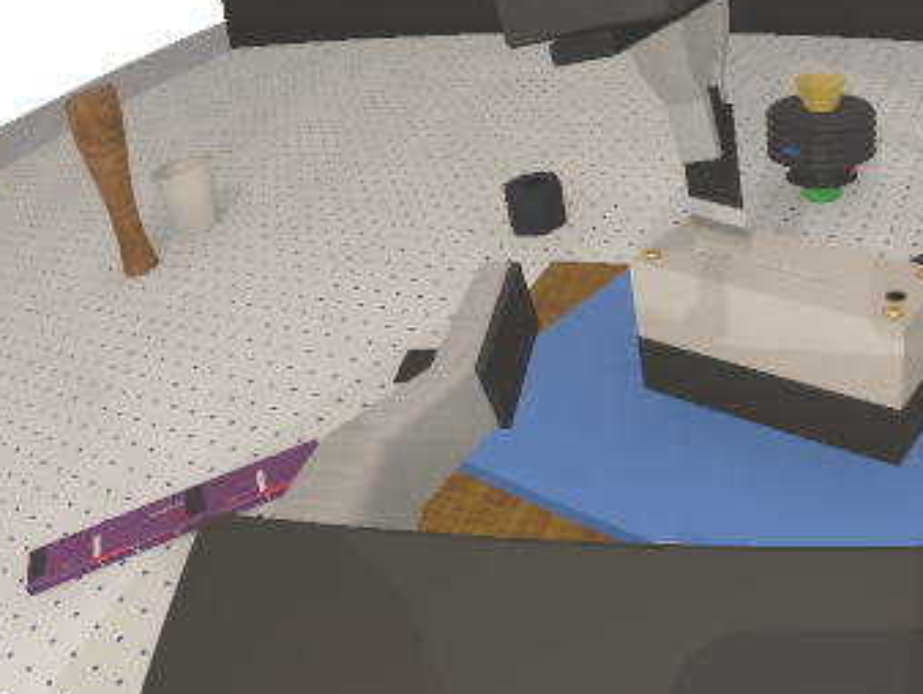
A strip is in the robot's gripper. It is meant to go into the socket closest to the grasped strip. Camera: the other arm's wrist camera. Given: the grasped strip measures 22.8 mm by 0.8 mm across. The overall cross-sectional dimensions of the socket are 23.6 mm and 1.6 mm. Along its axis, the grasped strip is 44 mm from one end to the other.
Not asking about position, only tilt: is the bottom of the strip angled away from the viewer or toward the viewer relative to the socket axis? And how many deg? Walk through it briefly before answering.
If it were straight, the strip would be seen about 64° from end-on
It's seen about 64° from end-on
Its top leans 64 - 64 = 0°
So: 0°
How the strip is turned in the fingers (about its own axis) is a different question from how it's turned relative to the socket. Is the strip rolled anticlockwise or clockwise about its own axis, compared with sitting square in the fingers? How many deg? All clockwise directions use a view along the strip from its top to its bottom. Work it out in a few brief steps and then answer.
Across its bottom, its midline runs from (693, 223) to (745, 238)
Square in the fingers, that would run from (685, 230) to (753, 231)
So it's rolled about 26° clockwise
So: clockwise, 26°
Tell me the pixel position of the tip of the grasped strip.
(718, 231)
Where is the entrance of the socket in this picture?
(704, 252)
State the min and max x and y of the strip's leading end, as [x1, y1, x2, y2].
[692, 223, 746, 239]
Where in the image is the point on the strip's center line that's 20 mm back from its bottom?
(711, 173)
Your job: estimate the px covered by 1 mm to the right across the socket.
3.1
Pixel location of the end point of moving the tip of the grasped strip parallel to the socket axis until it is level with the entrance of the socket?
(720, 250)
